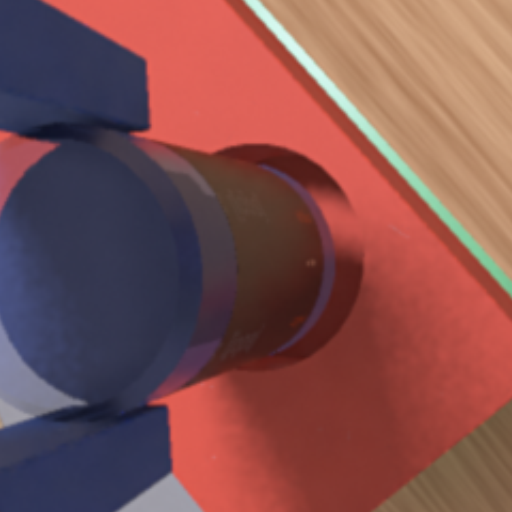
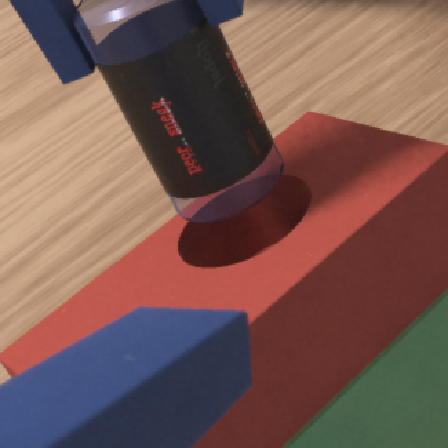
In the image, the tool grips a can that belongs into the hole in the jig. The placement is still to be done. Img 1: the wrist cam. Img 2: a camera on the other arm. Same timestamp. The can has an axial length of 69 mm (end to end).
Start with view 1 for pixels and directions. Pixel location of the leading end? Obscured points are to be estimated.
(244, 261)
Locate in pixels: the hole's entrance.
(252, 258)
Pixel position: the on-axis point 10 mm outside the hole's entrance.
(235, 259)
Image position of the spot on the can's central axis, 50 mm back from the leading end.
(126, 270)
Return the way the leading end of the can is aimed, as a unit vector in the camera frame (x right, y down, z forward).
[0.32, -0.10, 0.94]
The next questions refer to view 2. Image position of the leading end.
(232, 189)
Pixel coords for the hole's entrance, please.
(243, 219)
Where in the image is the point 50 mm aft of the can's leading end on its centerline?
(159, 46)
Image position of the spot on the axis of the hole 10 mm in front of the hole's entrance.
(230, 193)
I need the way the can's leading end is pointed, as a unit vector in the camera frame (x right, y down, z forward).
[0.37, 0.82, 0.44]
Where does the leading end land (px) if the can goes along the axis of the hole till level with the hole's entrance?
(245, 215)
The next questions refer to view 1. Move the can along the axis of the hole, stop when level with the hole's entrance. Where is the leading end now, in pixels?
(260, 261)
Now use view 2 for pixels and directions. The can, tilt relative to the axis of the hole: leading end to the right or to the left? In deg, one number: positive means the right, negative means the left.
0
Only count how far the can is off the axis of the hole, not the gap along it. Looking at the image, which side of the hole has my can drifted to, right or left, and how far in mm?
Right, 1.0 mm
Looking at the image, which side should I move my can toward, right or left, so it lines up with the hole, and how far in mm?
Left, 1.0 mm
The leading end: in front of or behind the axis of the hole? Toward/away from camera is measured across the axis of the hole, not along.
behind
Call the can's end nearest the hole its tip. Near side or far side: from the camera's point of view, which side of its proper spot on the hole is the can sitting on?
Far side
